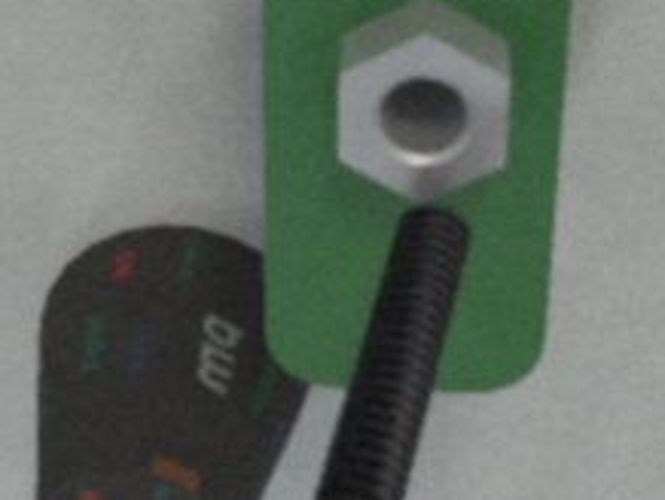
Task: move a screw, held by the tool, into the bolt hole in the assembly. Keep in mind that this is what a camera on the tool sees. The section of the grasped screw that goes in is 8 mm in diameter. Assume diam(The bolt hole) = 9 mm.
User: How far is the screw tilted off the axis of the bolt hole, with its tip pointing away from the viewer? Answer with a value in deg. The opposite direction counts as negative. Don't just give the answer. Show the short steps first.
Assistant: If it were straight, the screw would be seen about 33° from end-on
It's seen about 46° from end-on
Its back end leans 46 - 33 = 13° away from the viewer, so its tip points toward the viewer
Final answer: -13
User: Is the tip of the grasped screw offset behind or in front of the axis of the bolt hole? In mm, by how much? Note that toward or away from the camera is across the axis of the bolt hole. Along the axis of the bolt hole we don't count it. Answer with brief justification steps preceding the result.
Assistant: Tip at [435, 227], bolt hole at [423, 120]
Gap along the axis ≈ 2.9 mm
Pushed straight in, it lands at [435, 212]
Its miss has a component of 92.0 px away from the viewer
Scale that way ≈ 8.36 px/mm
Offset = 92.0 / 8.36 = 11.0 mm
Final answer: behind, 11.0 mm
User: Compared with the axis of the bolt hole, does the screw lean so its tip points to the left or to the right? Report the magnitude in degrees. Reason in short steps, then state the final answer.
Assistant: Tip at [435, 227]
30 mm back along its center line: [370, 459]
If it were straight, that would be at [435, 413]
The difference has a component of 65.6 px to the left
At about 11.28 px/mm, that's 65.6 / 11.28 = 5.8 mm
Its back end leans asin(5.8 / 30) = 11° that way, so its tip points to the right
Final answer: right, 11 deg
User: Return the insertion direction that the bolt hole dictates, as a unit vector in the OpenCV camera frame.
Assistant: [0.05, -0.44, 0.90]
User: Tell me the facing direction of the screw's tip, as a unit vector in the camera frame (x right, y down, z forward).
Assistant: [0.24, -0.61, 0.76]
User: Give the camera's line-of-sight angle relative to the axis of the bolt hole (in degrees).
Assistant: 29 deg
